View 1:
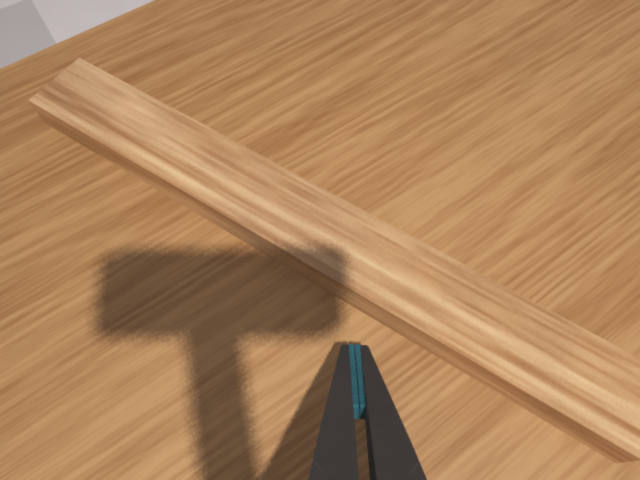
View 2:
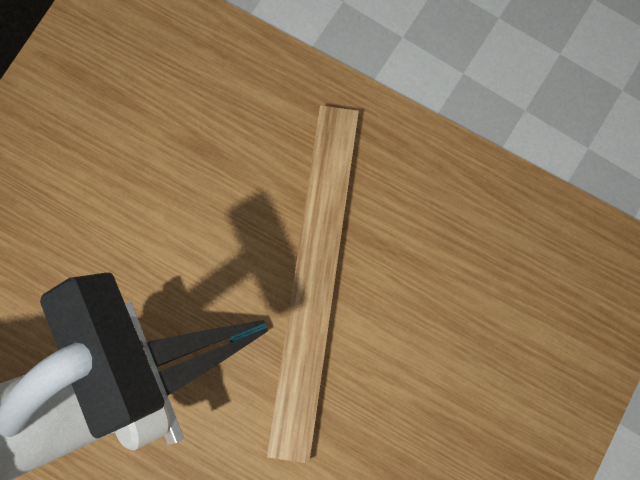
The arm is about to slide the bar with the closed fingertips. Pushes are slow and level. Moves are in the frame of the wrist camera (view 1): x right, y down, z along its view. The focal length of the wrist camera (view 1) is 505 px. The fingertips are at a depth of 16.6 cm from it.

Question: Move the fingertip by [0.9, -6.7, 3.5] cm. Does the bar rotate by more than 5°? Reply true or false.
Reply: true
